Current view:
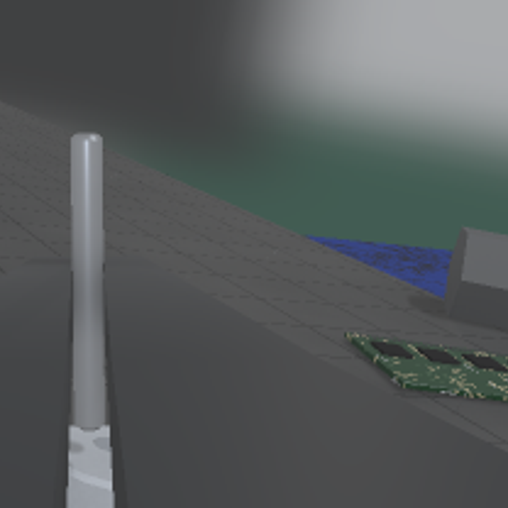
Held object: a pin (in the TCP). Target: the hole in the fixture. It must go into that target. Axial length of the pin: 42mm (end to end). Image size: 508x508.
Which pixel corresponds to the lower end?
(89, 427)
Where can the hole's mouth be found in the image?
(112, 444)
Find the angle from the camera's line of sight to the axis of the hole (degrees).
68.7
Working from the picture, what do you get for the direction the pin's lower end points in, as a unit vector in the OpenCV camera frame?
[0.01, 0.99, 0.17]
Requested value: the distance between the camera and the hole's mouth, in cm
16.4 cm
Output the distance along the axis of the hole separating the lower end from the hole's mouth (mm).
4
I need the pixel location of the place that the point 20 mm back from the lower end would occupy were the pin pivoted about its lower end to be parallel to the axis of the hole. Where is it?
(113, 292)
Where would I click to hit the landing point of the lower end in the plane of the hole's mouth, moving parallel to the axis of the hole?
(85, 450)
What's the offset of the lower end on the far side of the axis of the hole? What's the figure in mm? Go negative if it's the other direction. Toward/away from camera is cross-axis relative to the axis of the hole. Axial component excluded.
-4
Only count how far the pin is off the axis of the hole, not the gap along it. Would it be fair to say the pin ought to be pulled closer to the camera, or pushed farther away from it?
pushed
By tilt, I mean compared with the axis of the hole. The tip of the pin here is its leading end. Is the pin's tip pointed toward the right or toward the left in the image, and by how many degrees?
Toward the right, 10.3°
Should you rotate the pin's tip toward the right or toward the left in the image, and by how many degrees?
Toward the left, 10.3°
